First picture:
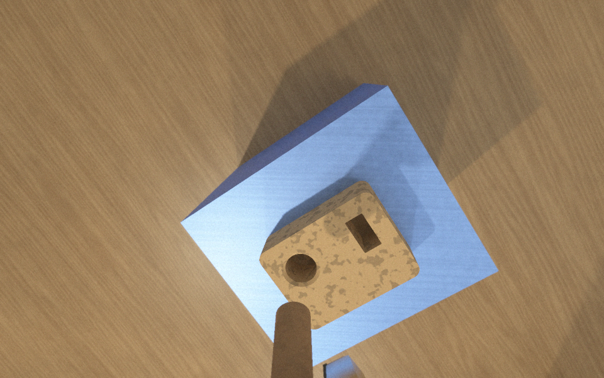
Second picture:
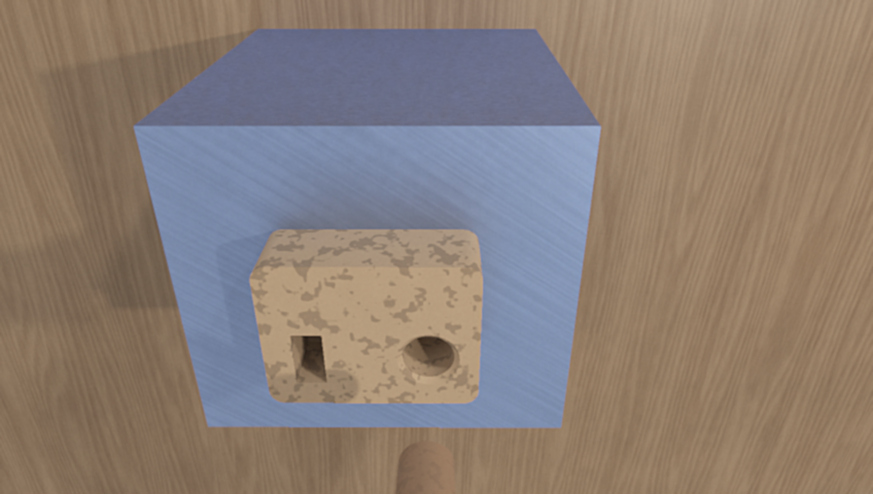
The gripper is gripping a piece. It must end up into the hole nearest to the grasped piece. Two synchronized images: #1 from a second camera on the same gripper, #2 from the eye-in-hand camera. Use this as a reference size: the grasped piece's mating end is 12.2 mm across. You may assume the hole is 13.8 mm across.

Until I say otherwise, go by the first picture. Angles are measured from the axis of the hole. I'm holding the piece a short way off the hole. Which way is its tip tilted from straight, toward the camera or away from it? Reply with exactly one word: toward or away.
toward

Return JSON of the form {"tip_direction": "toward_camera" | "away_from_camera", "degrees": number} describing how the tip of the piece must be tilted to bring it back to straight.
{"tip_direction": "away_from_camera", "degrees": 6.7}

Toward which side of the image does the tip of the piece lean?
Left

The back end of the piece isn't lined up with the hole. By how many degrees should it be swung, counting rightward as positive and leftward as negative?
-5.4°
